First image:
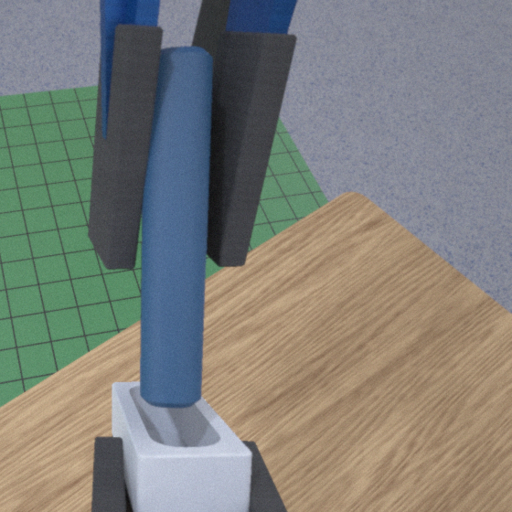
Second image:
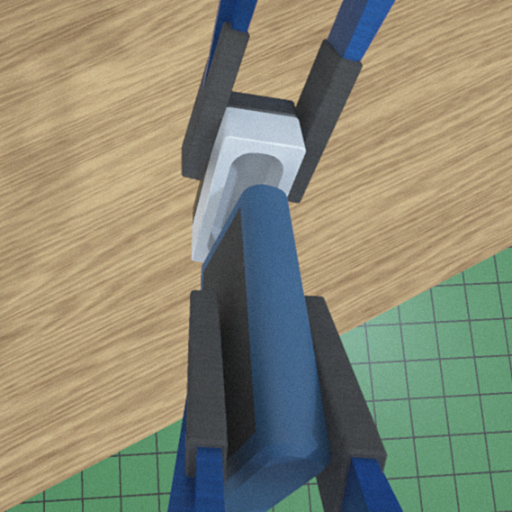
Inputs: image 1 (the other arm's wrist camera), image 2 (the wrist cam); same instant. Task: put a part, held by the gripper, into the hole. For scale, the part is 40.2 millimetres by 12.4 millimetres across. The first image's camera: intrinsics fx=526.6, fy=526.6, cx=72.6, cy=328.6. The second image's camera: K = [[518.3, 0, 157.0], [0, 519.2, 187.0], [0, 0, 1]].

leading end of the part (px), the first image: (166, 382)
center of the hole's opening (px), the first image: (168, 410)
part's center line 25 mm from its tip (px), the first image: (169, 274)
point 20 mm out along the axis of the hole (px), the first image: (170, 324)
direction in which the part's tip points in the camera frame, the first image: [0.01, 0.98, 0.18]
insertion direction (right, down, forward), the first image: [0.01, 0.98, 0.18]
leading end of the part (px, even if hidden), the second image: (241, 233)
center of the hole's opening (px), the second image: (242, 211)
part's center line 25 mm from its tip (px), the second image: (245, 308)
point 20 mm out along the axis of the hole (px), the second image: (246, 265)
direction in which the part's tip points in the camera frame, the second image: [0.07, -0.66, 0.75]
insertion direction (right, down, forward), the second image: [0.07, -0.66, 0.75]
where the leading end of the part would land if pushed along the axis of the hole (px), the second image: (240, 218)
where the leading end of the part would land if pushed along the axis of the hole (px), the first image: (166, 406)
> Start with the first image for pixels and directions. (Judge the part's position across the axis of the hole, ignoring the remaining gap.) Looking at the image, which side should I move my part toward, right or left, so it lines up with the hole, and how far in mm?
Right, 0.6 mm
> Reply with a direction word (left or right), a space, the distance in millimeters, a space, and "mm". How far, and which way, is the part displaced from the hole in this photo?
left 0.6 mm
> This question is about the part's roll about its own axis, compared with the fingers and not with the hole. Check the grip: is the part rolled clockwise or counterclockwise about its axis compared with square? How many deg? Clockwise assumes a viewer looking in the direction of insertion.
17° clockwise
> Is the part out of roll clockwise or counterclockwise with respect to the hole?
clockwise
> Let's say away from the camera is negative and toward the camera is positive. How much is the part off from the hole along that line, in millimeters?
-3.0 mm
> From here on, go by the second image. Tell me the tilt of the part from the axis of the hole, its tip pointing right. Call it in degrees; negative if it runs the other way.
0
